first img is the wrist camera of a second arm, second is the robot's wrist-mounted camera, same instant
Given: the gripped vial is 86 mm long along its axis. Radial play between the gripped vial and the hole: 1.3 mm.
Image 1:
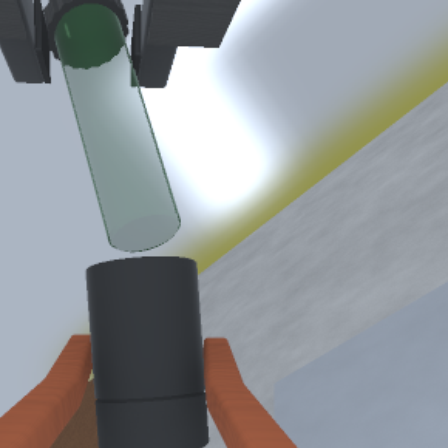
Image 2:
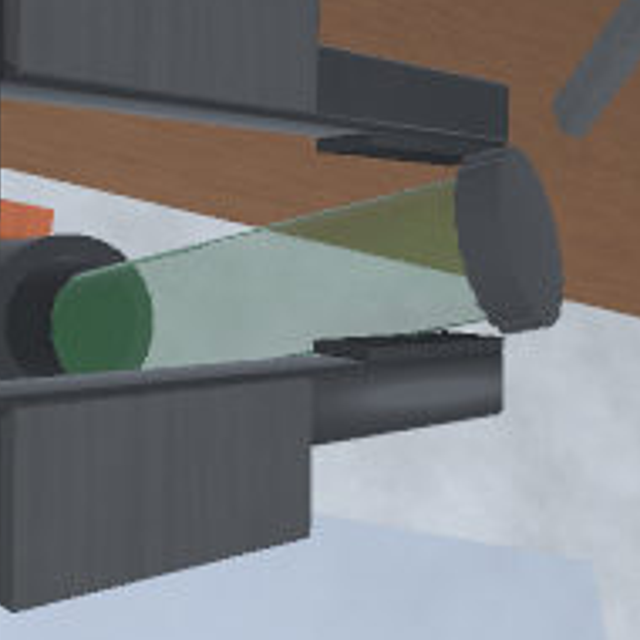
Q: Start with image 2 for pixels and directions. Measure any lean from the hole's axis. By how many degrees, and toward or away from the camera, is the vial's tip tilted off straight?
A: 17 degrees, toward the camera.
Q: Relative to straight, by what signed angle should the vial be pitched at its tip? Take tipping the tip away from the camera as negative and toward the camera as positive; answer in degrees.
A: -17°
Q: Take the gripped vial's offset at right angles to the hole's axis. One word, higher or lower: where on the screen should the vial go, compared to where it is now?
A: higher
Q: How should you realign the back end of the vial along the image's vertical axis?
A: Tilt it down
